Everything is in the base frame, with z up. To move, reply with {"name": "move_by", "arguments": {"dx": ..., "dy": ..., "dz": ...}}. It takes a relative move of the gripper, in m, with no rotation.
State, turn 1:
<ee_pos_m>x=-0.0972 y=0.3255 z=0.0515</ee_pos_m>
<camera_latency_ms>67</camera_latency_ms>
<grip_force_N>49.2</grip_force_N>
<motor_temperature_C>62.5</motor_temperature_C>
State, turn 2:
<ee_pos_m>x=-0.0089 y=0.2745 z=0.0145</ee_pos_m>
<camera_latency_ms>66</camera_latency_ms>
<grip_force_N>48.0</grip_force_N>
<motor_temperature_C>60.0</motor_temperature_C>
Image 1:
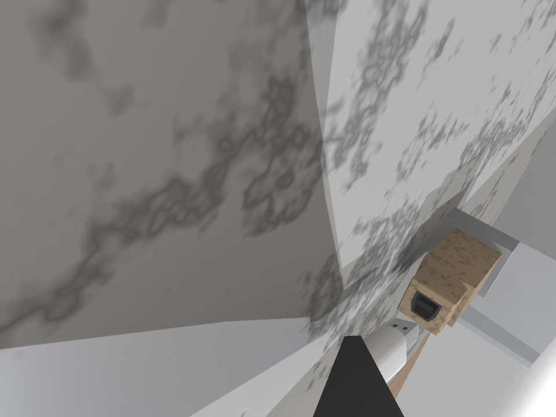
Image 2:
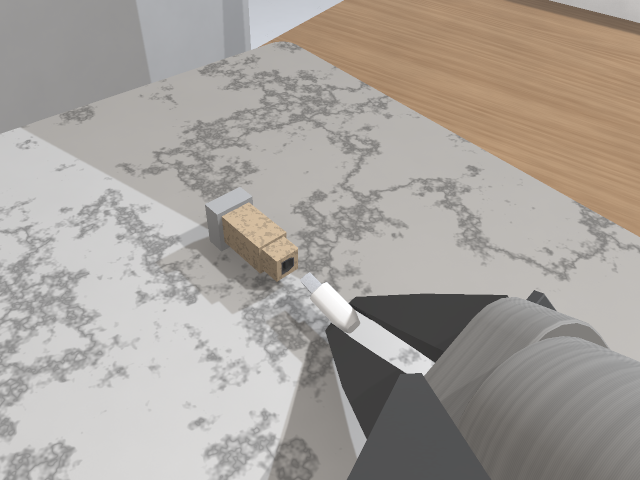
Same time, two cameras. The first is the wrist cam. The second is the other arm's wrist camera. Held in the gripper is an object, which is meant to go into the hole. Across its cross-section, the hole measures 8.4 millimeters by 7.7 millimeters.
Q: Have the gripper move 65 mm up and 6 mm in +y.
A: {"name": "move_by", "arguments": {"dx": 0.0000, "dy": 0.0060, "dz": 0.0650}}
